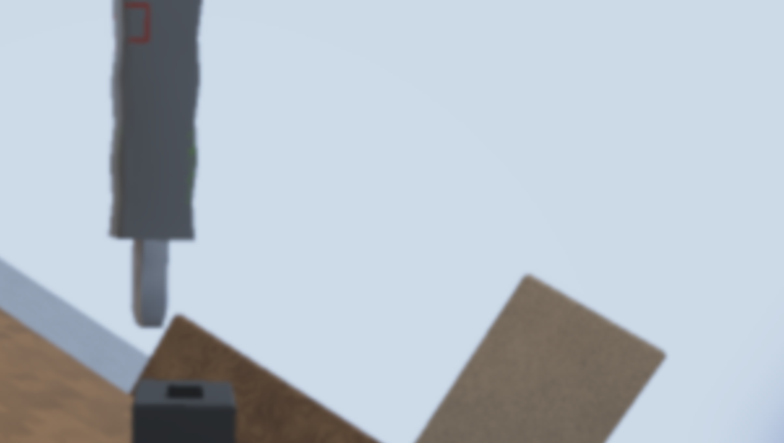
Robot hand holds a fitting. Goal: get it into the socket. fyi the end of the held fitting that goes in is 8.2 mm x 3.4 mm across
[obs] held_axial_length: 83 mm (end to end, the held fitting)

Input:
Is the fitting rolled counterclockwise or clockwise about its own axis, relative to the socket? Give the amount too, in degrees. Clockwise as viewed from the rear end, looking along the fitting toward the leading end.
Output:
10° counterclockwise

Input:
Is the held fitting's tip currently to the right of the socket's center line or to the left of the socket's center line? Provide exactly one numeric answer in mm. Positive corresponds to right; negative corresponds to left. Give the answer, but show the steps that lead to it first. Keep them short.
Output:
Leading end at (148, 325), socket at (184, 391)
Gap along the axis ≈ 8.2 mm
Pushed straight in, it lands at (147, 391)
Its miss has a component of 37.5 px left
Scale that way ≈ 7.99 px/mm
Offset = 37.5 / 7.99 = 4.7 mm
Final answer: -4.7

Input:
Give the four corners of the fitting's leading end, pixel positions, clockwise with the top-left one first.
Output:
(134, 322), (155, 323), (162, 328), (141, 328)

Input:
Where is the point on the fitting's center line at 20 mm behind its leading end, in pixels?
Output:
(152, 157)

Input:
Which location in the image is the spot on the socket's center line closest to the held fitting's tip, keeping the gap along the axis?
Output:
(186, 326)
